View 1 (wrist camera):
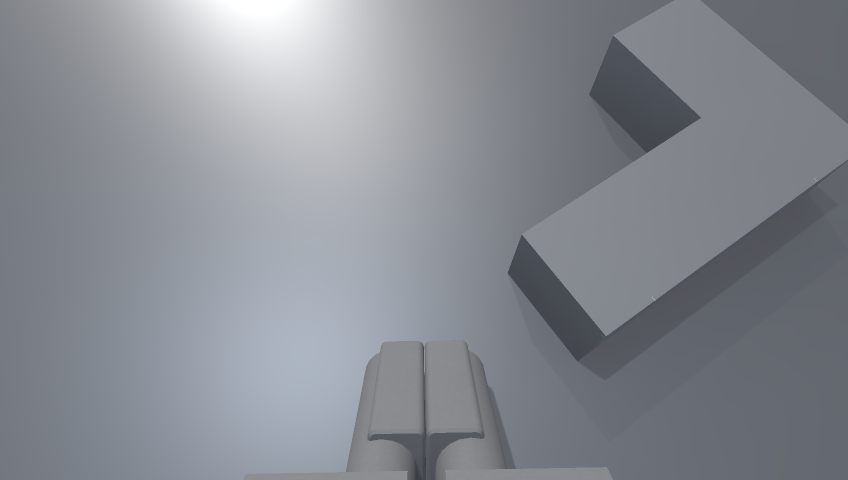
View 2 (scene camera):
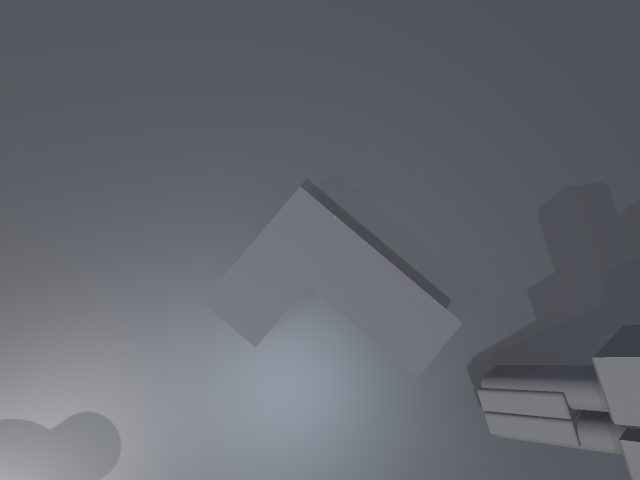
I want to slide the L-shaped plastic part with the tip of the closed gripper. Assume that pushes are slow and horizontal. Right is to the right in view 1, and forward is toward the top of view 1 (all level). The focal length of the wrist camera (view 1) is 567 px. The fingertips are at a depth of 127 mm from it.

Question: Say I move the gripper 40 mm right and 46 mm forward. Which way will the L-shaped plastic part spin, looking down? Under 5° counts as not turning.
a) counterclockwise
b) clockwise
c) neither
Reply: b

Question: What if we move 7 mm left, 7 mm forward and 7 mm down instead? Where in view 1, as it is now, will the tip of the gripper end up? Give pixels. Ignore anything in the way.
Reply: [397, 364]

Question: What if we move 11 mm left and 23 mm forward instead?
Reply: [377, 292]

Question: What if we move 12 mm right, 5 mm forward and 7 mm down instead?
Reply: [475, 374]
